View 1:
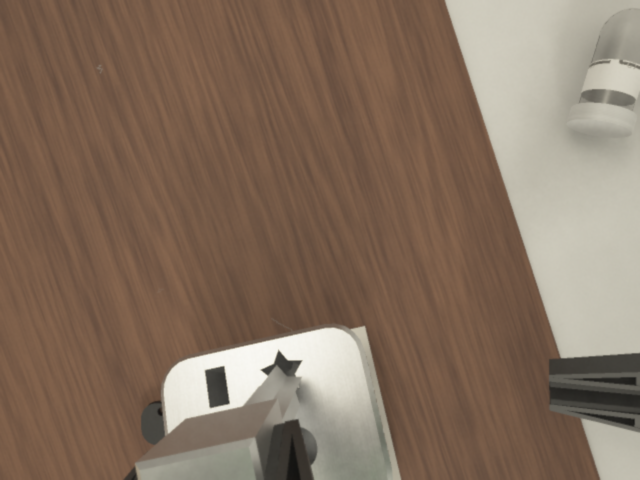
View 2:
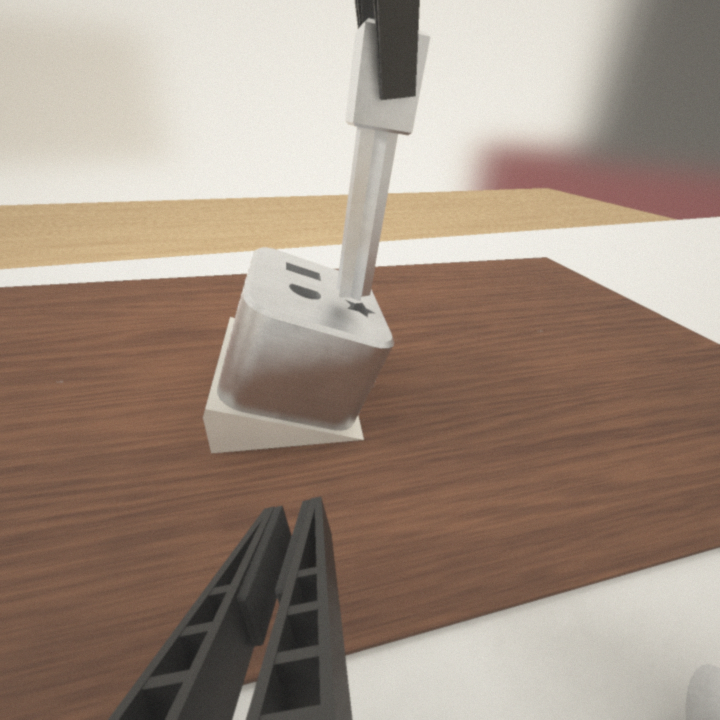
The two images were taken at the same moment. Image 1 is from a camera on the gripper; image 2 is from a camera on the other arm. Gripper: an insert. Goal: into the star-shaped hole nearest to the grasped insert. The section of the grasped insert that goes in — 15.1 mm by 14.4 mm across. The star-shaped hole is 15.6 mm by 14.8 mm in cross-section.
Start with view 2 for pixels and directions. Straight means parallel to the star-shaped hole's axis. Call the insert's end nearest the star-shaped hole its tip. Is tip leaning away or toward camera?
away

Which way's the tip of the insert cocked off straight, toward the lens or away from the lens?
Away

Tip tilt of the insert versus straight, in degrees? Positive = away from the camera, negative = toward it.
+3.9°

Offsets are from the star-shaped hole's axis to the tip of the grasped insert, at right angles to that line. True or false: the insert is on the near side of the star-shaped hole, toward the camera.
True

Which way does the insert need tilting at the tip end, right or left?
Left

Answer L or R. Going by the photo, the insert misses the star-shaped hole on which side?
L

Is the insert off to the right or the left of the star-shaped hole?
It's off to the left.

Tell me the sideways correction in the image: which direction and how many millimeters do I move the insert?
Right, 5 mm
